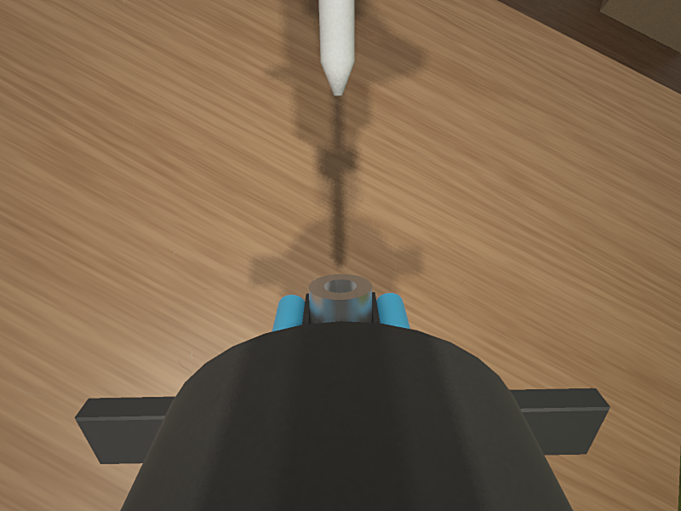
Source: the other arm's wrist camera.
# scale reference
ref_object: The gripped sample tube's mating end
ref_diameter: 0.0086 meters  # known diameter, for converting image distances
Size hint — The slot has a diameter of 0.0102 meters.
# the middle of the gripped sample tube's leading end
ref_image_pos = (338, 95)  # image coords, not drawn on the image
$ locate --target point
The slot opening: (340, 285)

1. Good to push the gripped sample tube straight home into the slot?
Yes. It's lined up and straight, so push it straight in.
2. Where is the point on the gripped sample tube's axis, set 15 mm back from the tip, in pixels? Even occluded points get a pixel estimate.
(337, 29)
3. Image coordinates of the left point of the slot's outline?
(323, 286)
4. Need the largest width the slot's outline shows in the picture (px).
33 px
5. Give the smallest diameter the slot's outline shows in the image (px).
13 px
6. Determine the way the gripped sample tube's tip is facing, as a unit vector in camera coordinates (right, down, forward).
[0.02, 0.95, 0.32]
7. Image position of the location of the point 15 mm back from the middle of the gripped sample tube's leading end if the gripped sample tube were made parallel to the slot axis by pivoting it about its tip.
(336, 29)
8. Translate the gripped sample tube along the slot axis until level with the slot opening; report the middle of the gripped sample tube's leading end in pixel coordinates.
(341, 286)
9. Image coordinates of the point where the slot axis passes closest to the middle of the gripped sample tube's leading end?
(336, 95)
